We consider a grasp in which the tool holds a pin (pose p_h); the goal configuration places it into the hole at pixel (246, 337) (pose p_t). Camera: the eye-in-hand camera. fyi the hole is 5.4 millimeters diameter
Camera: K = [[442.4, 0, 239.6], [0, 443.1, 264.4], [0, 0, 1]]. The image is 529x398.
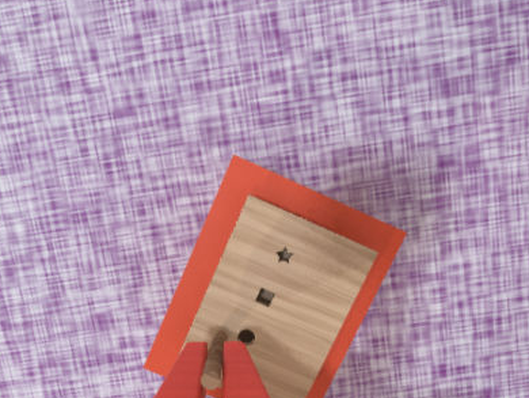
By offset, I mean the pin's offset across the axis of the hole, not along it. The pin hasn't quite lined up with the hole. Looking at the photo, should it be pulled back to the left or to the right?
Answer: It should be pulled back to the right.
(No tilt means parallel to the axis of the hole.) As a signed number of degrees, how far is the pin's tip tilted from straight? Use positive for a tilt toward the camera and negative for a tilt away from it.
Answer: -2°
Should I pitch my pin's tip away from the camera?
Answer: No.
